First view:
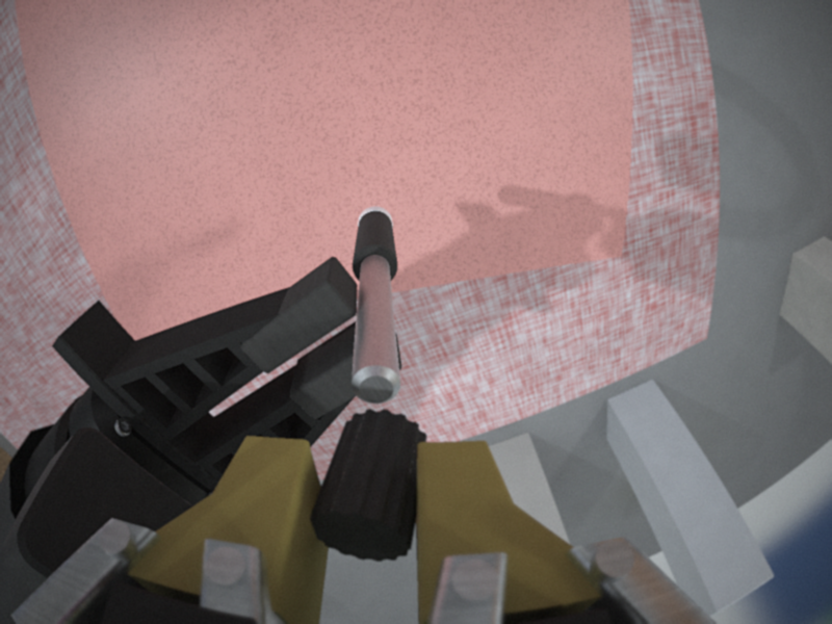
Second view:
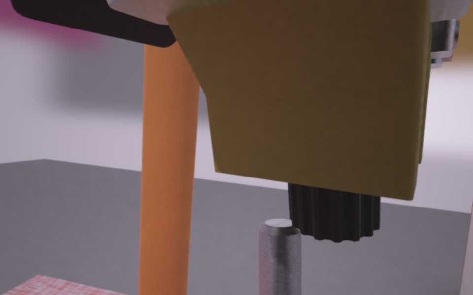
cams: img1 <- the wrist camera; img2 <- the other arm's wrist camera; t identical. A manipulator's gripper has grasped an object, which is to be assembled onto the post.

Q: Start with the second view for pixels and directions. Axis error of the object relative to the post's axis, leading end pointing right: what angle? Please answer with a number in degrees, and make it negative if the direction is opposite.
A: 2

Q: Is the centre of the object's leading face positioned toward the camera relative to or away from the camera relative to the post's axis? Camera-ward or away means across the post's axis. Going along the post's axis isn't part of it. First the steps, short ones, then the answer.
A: The second view: leading end at (333, 218), post at (279, 222)
The first view: leading end at (385, 439), post at (376, 389)
Let g be the gap along the axis, d the offset away from the second view's camera, and s the offset to the right in the second view
s ≈ 9.5 mm
In the second view it looks 1.0 mm out along the axis: 0.96 g + 0.27 d - 0.02 s = 1.0
In the first view it looks 1.4 mm across the axis (right is positive): 0.93 d + 0.38 s = 1.4
Solving: g = 1.9 mm, d = -2.4 mm
=> toward

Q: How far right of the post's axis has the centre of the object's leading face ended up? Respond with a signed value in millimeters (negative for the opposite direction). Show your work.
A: Leading end at (333, 218), post at (279, 222)
Gap along the axis ≈ 1.9 mm
Pushed straight on, it lands at (333, 229)
Its miss has a component of 53.3 px right
Scale that way ≈ 5.6 px/mm
Offset = 53.3 / 5.6 = 9.5 mm
=> 9.5

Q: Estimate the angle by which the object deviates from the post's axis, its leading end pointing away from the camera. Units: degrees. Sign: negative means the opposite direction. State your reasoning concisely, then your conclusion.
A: If it were straight, the object would be seen about 76° from end-on
It's seen about 62° from end-on
Its back end leans 76 - 62 = 14° toward the camera, so its leading end points away from the camera
=> 14
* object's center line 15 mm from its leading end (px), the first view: (365, 511)
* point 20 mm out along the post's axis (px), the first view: (379, 489)
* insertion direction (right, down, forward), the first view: [-0.09, -0.46, 0.88]
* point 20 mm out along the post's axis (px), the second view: (279, 118)
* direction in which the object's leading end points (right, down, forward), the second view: [0.10, 0.96, 0.24]
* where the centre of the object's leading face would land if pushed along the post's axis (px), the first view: (385, 432)

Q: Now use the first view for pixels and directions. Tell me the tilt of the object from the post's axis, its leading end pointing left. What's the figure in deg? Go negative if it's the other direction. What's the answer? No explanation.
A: -13

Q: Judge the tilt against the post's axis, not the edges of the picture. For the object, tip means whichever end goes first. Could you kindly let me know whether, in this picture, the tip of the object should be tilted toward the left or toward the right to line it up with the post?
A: The tip should be tilted toward the left.
